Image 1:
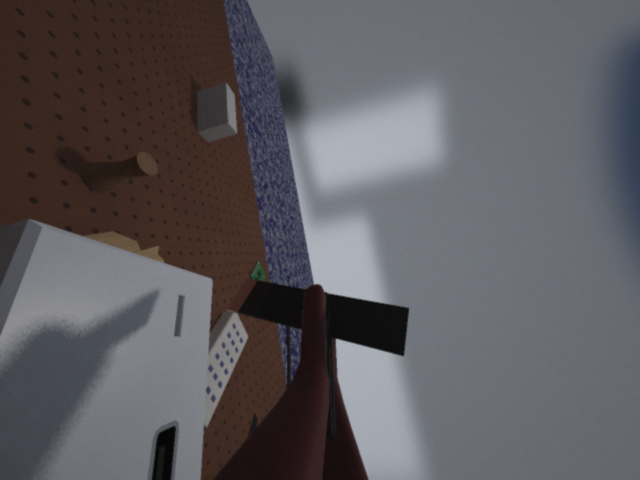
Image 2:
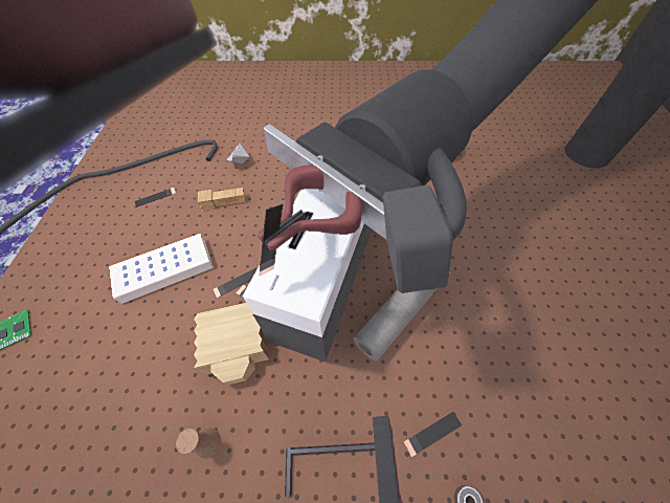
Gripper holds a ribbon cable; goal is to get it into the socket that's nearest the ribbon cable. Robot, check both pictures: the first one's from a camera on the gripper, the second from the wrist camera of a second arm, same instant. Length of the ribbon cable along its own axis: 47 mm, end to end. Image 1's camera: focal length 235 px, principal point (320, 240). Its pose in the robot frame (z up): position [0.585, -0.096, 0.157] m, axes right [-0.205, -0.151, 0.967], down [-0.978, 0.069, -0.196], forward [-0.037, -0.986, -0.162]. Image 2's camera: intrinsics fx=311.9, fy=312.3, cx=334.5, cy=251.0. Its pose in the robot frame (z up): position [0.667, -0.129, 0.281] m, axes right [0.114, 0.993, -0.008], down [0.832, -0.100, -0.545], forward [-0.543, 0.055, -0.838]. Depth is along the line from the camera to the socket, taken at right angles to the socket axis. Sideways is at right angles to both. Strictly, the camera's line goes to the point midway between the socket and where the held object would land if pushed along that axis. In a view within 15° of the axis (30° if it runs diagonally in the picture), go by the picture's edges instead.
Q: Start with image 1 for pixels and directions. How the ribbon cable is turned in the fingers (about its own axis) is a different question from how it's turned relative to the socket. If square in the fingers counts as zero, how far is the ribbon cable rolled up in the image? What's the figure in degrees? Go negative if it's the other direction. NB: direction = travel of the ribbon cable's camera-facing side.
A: 1
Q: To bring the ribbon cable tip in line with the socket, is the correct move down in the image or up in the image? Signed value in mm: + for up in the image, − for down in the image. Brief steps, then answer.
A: Leading end at (238, 293), socket at (179, 315)
Gap along the axis ≈ 19.5 mm
Pushed straight in, it lands at (180, 303)
Its miss has a component of 11.2 px up in the image
Scale that way ≈ 3.34 px/mm
Offset = 11.2 / 3.34 = 3.4 mm
Answer: -3.4
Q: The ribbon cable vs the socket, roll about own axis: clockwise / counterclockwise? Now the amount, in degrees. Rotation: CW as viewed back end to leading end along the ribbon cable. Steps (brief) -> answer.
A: Across its leading end, its midline runs from (227, 310) to (247, 279)
Matched to the socket, that would run from (232, 312) to (243, 275)
So it's rolled about 25° clockwise
Answer: clockwise, 25°
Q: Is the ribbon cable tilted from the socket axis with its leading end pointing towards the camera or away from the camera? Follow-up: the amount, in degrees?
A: away, 12°
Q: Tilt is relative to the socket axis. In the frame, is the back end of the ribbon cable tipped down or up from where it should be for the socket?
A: down
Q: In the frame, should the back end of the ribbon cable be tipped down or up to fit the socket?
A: up
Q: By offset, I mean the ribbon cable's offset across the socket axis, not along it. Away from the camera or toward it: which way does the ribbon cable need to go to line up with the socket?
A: toward
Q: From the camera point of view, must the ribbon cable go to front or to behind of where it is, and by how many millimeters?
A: To front, 0.6 mm
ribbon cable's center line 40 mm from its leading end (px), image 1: (374, 323)
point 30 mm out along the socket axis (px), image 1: (271, 300)
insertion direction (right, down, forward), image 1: [-0.97, 0.20, 0.16]
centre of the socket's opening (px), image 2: (274, 282)
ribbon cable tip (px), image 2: (266, 272)
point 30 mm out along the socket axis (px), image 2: (265, 258)
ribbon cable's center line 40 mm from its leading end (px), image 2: (273, 218)
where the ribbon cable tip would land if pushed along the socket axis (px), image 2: (272, 287)
